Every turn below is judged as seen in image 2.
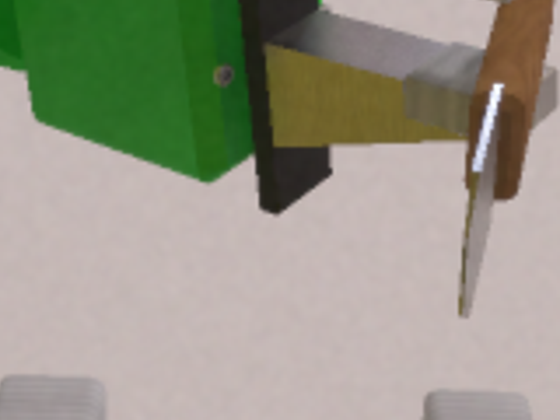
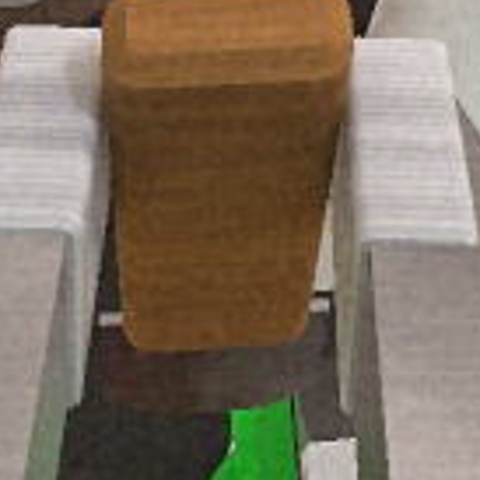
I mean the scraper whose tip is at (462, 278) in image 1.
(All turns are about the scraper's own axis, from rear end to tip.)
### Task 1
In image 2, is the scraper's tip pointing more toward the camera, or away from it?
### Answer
Away

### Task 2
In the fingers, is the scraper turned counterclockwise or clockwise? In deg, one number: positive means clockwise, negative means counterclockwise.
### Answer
-5
